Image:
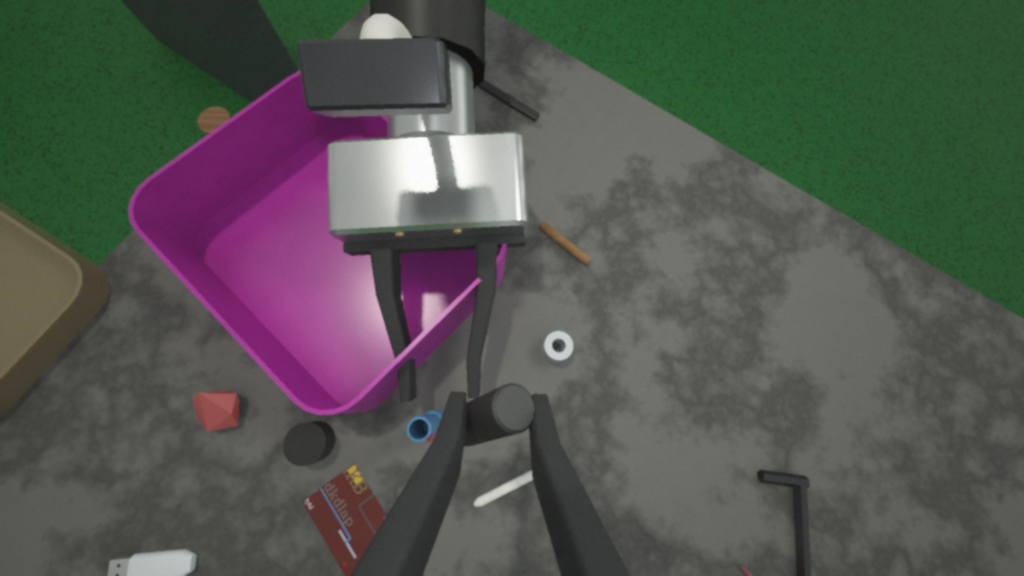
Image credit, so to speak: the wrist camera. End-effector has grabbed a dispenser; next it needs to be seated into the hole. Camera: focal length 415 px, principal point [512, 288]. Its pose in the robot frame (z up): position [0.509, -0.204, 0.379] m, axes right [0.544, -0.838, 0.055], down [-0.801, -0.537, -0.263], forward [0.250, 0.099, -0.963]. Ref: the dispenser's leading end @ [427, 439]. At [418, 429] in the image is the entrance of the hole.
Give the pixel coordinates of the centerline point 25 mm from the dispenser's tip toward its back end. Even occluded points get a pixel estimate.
[444, 433]
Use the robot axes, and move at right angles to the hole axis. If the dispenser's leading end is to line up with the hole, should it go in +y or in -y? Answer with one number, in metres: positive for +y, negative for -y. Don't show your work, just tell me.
+0.008
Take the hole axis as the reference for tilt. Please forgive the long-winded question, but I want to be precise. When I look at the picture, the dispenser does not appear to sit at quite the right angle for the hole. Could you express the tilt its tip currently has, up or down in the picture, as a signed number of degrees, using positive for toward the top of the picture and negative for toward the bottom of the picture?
-10.5°
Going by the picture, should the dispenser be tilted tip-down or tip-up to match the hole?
tip-up
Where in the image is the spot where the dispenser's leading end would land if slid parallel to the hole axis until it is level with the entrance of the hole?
[430, 437]
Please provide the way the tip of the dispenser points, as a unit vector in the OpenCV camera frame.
[-0.48, 0.40, 0.78]
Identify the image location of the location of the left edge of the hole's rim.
[409, 429]
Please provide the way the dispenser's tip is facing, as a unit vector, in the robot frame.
[-0.39, 0.26, -0.88]
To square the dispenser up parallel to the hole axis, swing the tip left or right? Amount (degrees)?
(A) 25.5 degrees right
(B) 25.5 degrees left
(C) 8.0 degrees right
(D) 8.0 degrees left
A
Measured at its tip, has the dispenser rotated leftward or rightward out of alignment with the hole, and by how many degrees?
Leftward, 25.5°
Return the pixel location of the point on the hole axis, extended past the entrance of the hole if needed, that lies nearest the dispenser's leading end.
[415, 430]
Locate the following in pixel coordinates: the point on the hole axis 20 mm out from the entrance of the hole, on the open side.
[412, 431]
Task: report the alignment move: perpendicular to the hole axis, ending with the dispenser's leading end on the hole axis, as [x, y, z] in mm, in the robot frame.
[0.3, 7.6, 0.0]
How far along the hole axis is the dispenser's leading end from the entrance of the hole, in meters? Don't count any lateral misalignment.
Unclear when looking along the axis: about 0.000 to 0.014 m. A look from the side would settle it.
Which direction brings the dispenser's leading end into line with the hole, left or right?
Left
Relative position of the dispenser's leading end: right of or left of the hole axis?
Right
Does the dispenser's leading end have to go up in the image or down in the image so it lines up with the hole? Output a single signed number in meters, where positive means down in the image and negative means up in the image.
-0.004
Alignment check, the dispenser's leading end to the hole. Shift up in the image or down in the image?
Up
